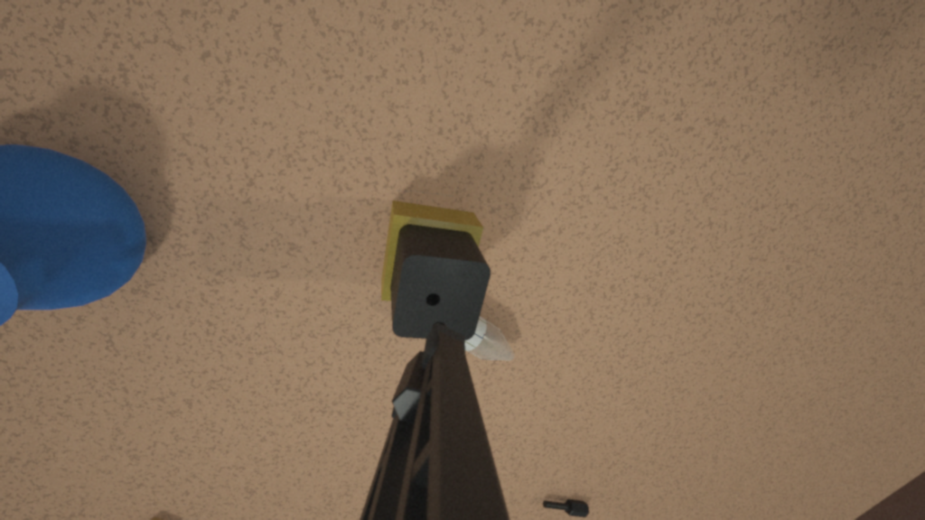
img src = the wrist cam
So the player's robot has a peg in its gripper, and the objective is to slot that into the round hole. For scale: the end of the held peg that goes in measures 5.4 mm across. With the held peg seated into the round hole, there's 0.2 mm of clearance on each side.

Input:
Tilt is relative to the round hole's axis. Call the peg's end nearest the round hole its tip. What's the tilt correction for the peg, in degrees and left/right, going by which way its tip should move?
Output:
15° left
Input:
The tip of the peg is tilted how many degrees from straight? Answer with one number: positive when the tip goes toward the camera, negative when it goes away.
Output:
-11°
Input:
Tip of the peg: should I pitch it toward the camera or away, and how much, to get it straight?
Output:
Toward, 11°
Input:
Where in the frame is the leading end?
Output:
(439, 328)
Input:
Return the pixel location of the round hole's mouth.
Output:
(433, 299)
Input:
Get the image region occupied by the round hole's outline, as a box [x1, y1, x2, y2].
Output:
[425, 293, 440, 305]
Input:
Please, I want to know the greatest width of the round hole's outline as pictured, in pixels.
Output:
15
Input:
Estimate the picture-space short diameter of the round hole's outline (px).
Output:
12
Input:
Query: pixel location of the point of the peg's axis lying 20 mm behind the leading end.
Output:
(430, 359)
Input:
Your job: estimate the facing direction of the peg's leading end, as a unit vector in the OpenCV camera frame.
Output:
[0.09, -0.32, 0.94]
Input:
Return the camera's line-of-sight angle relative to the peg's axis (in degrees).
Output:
29
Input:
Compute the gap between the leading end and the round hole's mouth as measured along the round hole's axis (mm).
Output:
19.7
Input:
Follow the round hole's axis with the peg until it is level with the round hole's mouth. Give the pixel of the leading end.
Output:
(433, 299)
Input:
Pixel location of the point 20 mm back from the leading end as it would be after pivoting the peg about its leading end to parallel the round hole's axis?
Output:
(448, 366)
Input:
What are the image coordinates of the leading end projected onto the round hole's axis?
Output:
(439, 328)
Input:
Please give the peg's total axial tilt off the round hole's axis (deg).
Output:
18
